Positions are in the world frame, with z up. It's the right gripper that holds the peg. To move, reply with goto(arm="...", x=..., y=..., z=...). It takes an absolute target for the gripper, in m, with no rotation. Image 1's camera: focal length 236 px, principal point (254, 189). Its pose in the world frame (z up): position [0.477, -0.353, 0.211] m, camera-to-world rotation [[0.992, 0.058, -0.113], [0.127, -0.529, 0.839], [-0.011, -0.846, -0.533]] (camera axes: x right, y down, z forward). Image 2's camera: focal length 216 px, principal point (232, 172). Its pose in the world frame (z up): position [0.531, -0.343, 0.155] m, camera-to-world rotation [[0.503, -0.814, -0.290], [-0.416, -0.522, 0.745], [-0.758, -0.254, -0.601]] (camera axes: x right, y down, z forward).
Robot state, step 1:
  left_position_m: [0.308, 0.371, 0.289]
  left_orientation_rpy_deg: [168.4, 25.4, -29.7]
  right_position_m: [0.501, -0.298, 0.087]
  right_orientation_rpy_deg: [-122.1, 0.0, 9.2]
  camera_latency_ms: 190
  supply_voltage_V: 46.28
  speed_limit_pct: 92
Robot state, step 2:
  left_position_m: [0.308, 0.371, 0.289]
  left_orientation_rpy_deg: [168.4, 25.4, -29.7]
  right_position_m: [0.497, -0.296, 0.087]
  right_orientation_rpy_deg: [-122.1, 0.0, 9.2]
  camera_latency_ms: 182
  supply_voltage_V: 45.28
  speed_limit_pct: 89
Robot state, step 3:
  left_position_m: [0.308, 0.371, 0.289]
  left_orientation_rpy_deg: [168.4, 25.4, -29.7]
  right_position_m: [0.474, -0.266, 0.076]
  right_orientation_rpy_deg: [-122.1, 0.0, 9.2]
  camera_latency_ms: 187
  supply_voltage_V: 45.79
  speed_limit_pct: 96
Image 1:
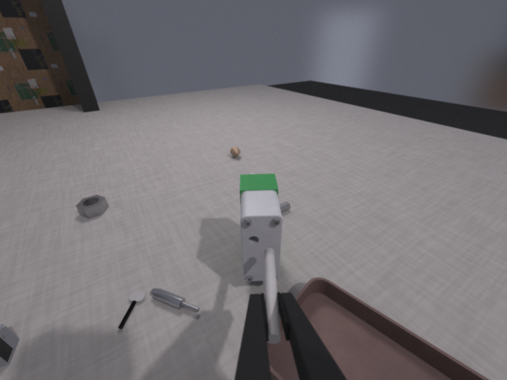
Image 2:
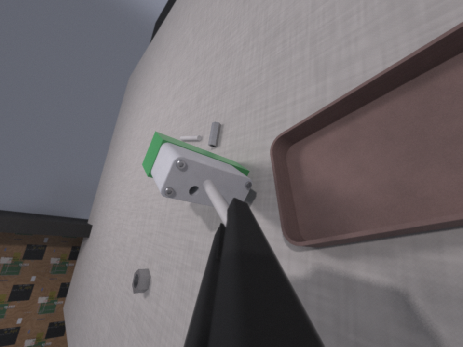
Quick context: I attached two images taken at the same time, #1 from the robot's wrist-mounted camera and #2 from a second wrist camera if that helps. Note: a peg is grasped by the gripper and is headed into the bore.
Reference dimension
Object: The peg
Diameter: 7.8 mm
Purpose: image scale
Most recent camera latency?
187 ms
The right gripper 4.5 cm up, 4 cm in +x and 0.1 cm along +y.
goto(arm="right", x=0.514, y=-0.265, z=0.121)
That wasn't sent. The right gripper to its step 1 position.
goto(arm="right", x=0.501, y=-0.298, z=0.087)
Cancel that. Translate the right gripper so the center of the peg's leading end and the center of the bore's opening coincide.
goto(arm="right", x=0.461, y=-0.256, z=0.077)
